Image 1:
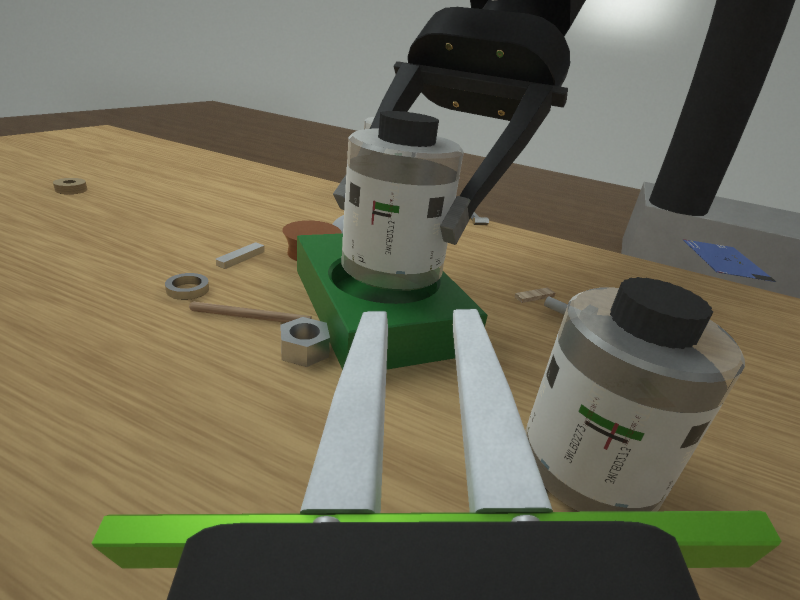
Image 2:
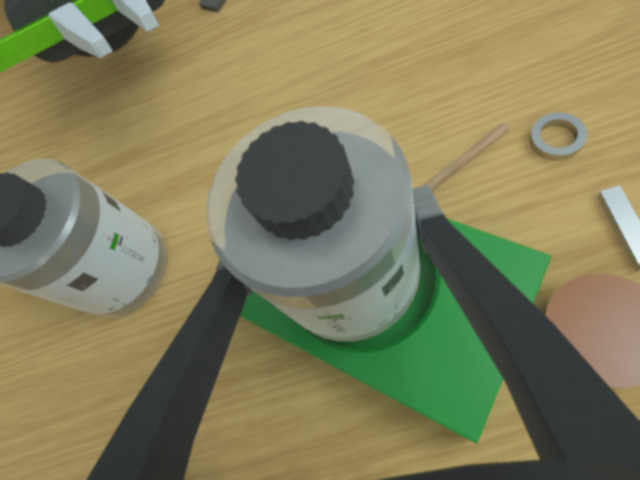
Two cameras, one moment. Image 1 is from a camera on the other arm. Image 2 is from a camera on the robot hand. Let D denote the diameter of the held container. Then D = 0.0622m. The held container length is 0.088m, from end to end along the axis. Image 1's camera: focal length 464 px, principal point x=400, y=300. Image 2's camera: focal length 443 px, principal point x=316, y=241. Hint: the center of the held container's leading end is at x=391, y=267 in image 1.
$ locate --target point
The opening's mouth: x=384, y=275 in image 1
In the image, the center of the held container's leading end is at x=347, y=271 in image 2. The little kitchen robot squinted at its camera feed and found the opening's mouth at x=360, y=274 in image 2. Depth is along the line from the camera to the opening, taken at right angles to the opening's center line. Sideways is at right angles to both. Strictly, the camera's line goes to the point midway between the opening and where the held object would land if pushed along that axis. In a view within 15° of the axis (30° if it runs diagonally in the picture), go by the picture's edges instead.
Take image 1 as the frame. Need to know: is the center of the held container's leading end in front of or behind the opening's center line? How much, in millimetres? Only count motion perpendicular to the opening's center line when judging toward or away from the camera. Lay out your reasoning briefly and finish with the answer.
Image 1: lower end at x=391, y=267, opening at x=384, y=275
Image 2: lower end at x=347, y=271, opening at x=360, y=274
Let g be the gap along the axis, d the offset away from image 1's camera, and s the offset to the right in image 1
s ≈ 3.9 mm
In image 1 it looks 5.0 mm out along the axis: 0.89 g + 0.45 d = 5.0
In image 2 it looks 3.6 mm out along the axis: 0.33 g - 0.91 d - 0.23 s = 3.6
Solving: g = 6.9 mm, d = -2.5 mm
Answer: in front, 2.5 mm
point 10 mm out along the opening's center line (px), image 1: x=386, y=260
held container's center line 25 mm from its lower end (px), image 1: x=396, y=229
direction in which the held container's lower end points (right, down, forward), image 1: [-0.11, 0.86, 0.49]
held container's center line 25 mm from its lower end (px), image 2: x=336, y=251
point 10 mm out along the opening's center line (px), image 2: x=356, y=267
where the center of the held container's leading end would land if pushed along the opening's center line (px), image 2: x=350, y=275
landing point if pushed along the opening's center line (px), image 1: x=390, y=277
